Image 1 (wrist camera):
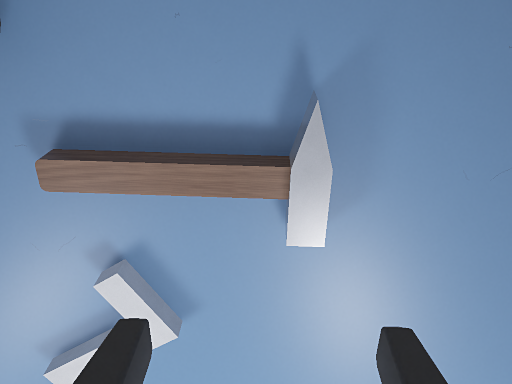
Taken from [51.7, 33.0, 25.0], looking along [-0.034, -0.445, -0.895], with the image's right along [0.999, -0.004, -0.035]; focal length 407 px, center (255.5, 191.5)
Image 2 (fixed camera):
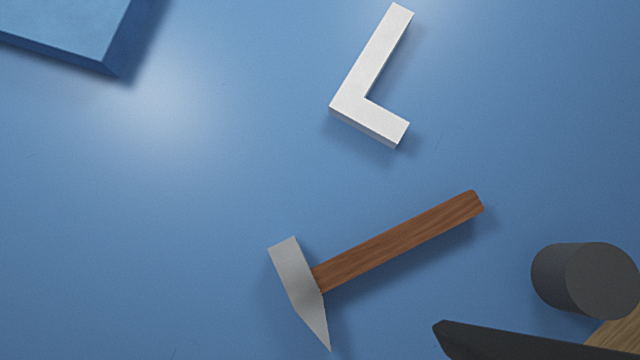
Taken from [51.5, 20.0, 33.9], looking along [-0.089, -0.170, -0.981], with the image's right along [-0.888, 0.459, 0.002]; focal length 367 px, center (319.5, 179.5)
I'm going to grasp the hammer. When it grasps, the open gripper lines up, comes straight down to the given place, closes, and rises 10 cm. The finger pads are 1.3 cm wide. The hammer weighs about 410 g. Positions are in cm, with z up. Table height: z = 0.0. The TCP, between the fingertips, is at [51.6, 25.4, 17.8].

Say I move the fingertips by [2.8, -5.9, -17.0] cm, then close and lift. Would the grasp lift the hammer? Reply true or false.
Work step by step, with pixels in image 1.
Open fingertips: [268, 210] and [349, 212]
Their height above the table: 0.8 cm
Way in: clear.
The fingers overlap it by 1.7 cm from their tips.
Width at the pads: 2.4 cm
Once gripped, the pads press on it head-on.
Weight: about 410 g
Center of mass: [294, 183], 2.4 cm horizontally from the middle of where it's gripped
The pads can hold that.
Answer: true

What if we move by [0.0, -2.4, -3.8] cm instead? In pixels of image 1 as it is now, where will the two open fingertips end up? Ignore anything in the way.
[187, 303] and [343, 308]

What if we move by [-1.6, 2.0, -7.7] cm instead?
[156, 147] and [297, 150]
